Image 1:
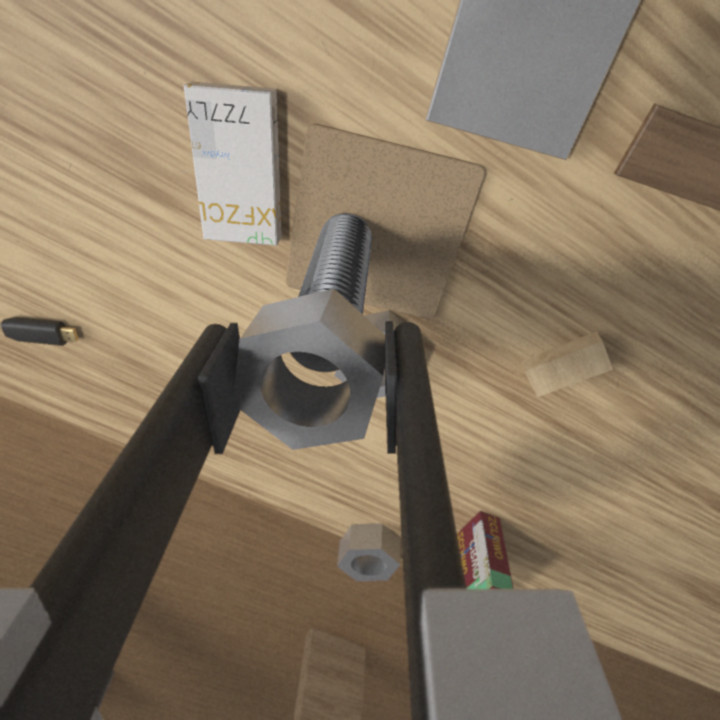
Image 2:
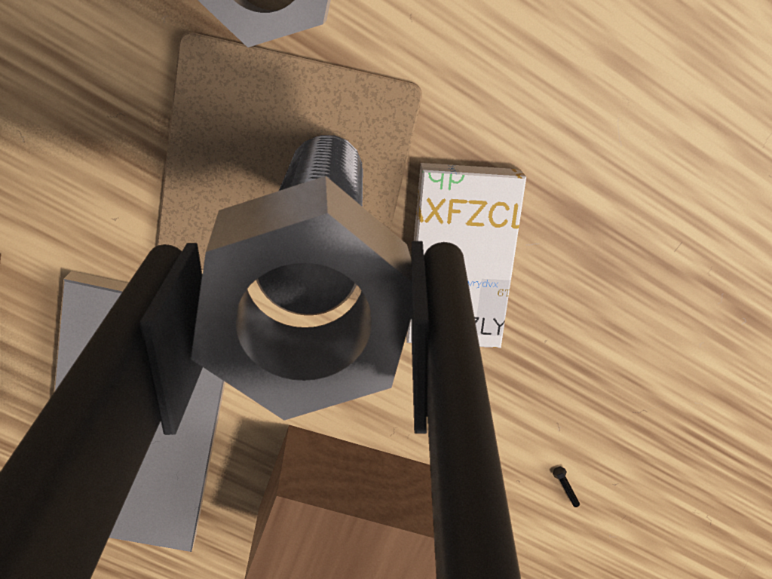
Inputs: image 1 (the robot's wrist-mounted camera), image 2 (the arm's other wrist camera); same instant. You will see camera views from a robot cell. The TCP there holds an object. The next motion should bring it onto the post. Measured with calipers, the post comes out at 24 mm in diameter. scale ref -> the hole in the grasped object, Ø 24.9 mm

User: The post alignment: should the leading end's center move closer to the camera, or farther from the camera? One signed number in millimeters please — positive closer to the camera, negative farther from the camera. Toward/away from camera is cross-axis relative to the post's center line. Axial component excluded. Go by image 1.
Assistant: 0.0
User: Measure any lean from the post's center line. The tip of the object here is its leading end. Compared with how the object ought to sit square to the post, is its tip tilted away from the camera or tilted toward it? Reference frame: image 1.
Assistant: Away from the camera
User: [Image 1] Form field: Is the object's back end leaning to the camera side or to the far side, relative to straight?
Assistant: The back end leans 3° to the camera side.
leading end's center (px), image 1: (320, 352)
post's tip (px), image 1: (321, 344)
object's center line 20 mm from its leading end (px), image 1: (305, 390)
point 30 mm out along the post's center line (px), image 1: (307, 408)
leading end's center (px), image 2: (305, 275)
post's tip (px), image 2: (306, 268)
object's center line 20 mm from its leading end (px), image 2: (304, 323)
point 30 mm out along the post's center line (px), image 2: (293, 330)
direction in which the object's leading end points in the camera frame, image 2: [-0.09, -0.46, 0.89]
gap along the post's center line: 4.3 mm
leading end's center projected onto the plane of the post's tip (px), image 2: (306, 268)
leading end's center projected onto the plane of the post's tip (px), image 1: (321, 344)
